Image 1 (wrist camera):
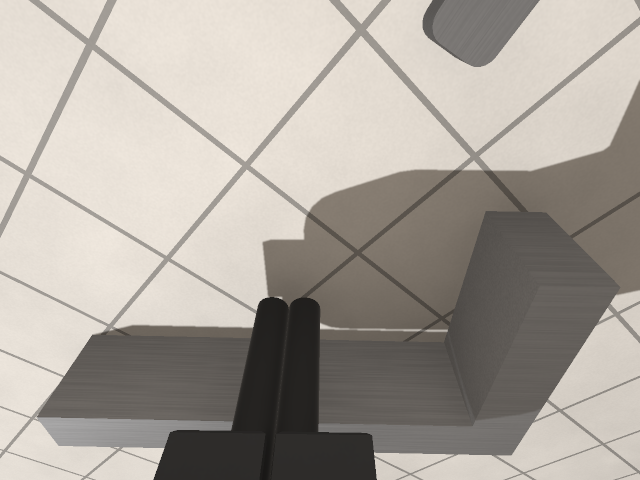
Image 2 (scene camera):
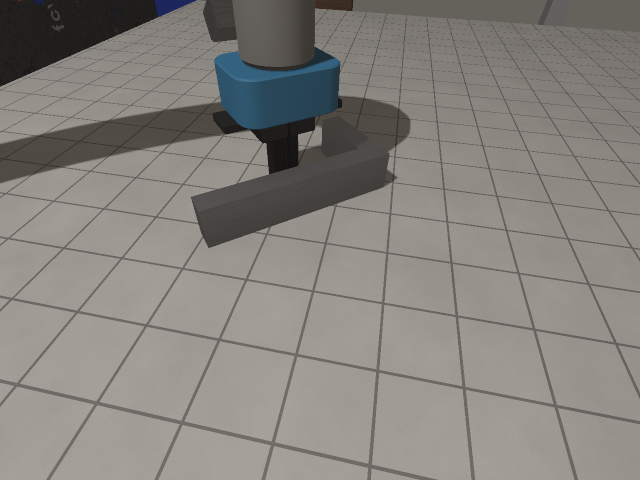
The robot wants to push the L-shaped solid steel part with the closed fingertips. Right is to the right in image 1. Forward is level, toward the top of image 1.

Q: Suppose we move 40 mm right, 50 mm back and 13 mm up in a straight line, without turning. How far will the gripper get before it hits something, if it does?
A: About 13 mm
